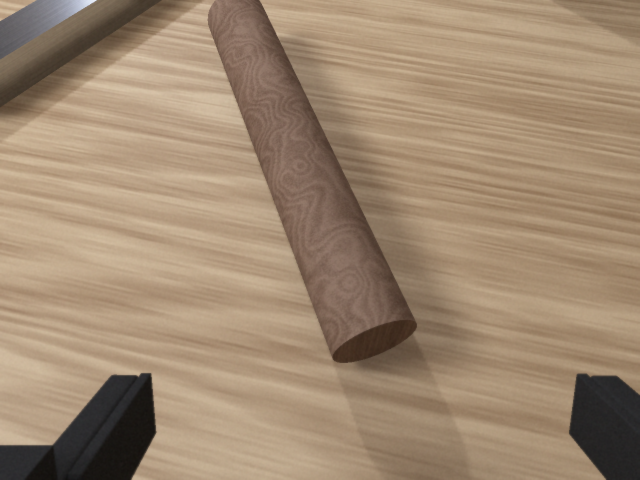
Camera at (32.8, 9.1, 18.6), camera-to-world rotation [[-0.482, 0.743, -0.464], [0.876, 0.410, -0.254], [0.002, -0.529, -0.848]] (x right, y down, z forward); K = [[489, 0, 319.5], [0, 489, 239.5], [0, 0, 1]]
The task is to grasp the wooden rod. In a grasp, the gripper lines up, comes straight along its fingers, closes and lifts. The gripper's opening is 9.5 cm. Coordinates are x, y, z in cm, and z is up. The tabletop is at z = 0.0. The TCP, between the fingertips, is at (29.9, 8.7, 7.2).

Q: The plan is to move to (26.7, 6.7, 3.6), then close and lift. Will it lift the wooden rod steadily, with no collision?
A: No.

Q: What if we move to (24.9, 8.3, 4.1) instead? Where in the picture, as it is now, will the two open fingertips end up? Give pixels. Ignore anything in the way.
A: (270, 283) and (557, 284)

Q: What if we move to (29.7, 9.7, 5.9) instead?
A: (209, 428) and (593, 428)

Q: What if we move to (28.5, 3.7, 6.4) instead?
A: (53, 277) and (393, 278)

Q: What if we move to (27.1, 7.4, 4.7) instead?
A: (204, 320) and (517, 320)

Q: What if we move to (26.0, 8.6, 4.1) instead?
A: (260, 316) and (557, 316)

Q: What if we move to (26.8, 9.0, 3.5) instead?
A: (257, 350) and (554, 351)

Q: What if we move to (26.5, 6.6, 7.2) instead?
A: (175, 252) and (526, 253)
